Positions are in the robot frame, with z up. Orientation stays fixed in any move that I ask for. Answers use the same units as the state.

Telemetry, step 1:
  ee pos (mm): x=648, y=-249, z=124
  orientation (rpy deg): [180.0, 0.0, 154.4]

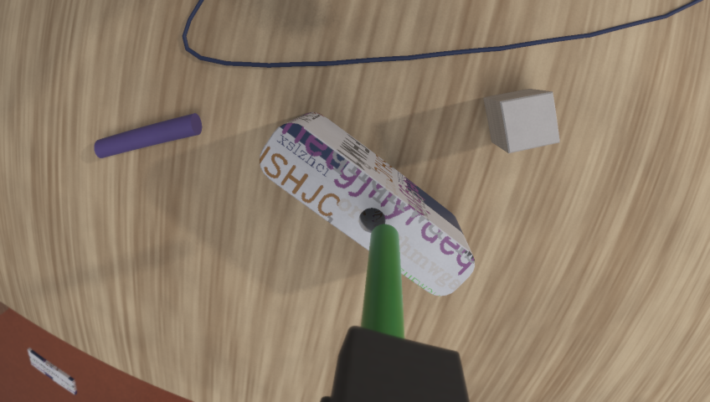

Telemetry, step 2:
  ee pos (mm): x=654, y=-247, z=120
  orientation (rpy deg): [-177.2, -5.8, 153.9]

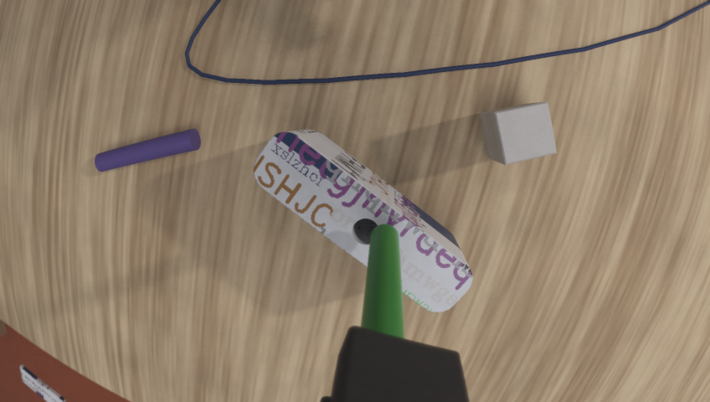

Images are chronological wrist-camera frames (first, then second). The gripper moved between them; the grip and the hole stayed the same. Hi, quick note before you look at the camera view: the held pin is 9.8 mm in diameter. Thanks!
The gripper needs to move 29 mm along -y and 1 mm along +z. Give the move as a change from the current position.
x=0, y=-29, z=1
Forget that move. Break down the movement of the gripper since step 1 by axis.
x=6, y=2, z=-4
